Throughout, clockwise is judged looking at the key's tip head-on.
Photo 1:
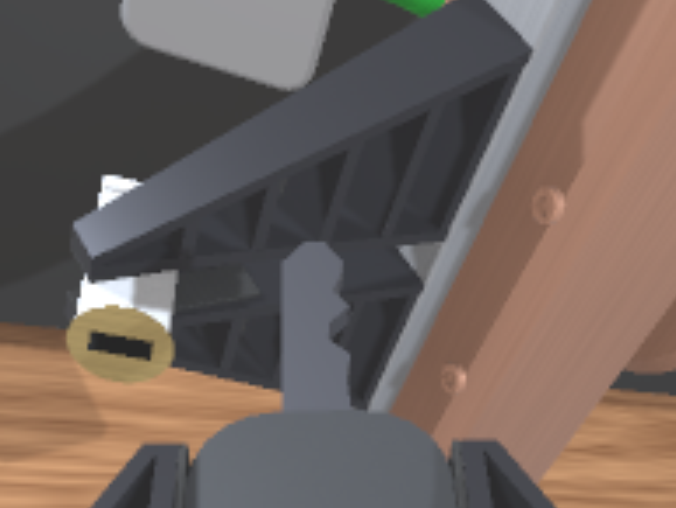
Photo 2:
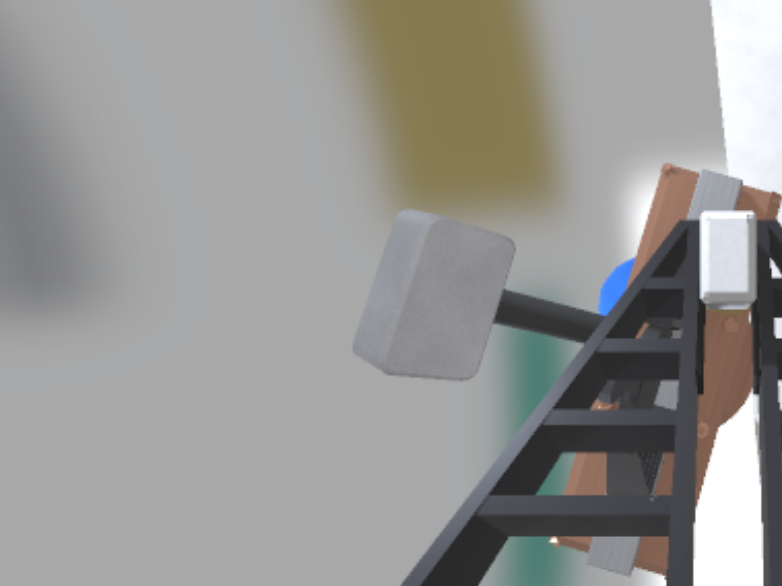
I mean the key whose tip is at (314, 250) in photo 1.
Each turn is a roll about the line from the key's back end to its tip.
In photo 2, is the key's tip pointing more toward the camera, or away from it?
toward
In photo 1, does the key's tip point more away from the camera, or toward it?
away
